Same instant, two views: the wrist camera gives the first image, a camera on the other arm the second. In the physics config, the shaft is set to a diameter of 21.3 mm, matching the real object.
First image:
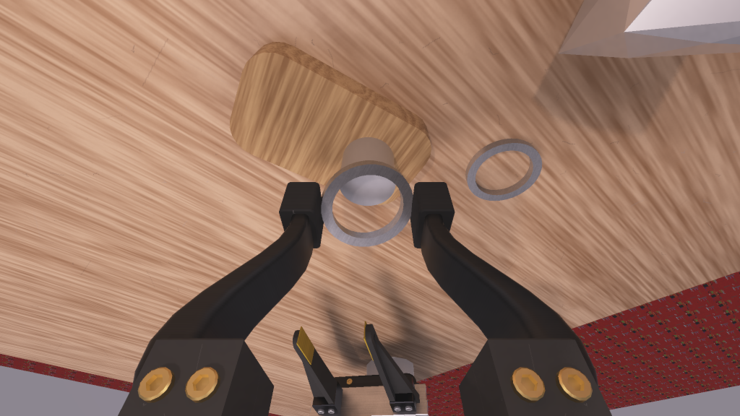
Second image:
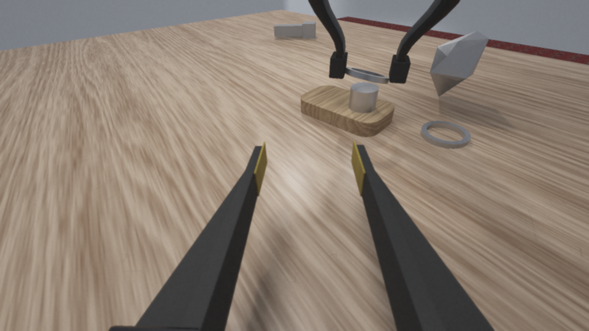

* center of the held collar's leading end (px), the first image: x=366, y=203
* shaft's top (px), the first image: x=367, y=184
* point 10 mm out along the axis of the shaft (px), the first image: x=366, y=202
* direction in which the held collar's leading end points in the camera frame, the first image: [-0.16, -0.48, 0.86]
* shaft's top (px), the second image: x=364, y=87
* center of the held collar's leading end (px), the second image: x=365, y=77
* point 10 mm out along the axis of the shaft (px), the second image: x=366, y=74
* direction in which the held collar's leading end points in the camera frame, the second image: [-0.20, 0.86, 0.46]
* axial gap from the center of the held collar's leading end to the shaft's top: 7.9 mm
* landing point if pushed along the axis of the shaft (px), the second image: x=364, y=88
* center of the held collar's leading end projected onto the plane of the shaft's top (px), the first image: x=367, y=189

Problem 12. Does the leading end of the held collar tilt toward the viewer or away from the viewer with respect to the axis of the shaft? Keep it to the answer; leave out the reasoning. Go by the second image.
toward

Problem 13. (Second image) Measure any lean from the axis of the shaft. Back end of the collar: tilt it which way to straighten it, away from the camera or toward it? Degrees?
Toward the camera, 14°

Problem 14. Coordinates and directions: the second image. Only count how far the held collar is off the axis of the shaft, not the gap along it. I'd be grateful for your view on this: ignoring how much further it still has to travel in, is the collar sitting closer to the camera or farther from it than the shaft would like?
closer

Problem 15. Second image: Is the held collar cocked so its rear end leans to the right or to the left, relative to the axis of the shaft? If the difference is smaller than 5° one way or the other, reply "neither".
right

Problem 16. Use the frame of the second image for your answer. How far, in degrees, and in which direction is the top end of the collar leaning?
10° to the right
